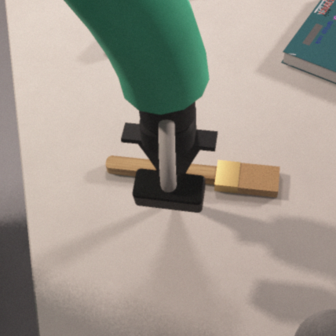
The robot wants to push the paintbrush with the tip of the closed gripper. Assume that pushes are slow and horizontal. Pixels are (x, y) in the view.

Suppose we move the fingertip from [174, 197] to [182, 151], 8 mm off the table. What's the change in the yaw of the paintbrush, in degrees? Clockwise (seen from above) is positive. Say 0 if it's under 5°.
24
